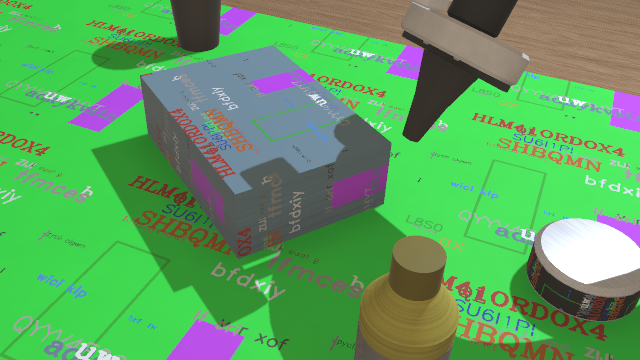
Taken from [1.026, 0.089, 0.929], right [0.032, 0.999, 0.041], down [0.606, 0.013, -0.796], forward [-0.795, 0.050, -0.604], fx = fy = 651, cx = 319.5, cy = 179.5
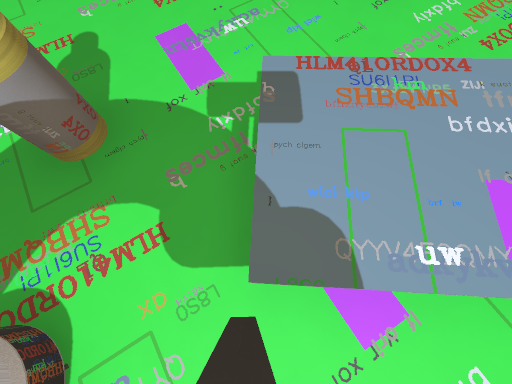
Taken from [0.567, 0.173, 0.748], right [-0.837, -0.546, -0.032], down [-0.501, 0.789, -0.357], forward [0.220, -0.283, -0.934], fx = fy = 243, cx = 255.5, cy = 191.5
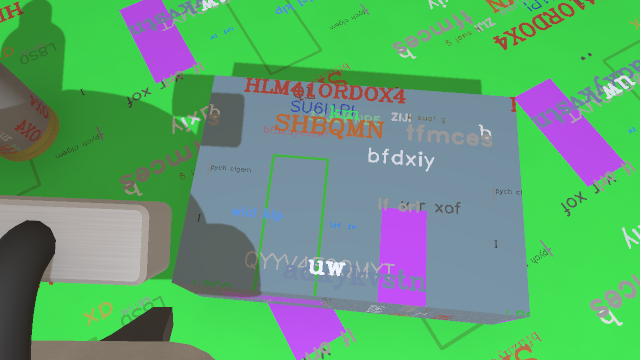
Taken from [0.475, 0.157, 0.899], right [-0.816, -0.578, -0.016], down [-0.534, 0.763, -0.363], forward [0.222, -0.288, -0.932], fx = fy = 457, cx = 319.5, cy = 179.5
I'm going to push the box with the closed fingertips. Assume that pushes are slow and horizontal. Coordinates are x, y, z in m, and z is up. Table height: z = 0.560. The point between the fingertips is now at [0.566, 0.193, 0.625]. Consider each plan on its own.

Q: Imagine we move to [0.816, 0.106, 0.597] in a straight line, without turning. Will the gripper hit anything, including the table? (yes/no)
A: yes

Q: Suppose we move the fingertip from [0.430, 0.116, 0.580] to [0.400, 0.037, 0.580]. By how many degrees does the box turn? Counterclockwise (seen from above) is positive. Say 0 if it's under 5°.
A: 15

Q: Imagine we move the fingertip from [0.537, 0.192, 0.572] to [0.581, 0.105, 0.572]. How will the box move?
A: It slides, and turns clockwise by about 25° (seen from above).

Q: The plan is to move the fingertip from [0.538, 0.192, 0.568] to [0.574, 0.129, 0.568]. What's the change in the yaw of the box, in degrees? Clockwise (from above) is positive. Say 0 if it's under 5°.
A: 16

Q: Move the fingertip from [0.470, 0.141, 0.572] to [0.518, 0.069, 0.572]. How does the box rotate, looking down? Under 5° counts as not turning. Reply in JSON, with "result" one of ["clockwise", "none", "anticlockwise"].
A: {"result": "none"}

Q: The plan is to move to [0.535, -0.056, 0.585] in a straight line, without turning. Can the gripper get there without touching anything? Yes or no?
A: No

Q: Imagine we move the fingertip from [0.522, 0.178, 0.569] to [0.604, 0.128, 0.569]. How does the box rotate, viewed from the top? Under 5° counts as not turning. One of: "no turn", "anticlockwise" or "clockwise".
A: clockwise

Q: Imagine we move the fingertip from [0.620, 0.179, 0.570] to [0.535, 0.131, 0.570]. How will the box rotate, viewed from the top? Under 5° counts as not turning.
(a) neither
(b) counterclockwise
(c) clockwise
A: b

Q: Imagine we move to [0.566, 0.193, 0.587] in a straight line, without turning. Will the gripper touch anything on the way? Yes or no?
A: No
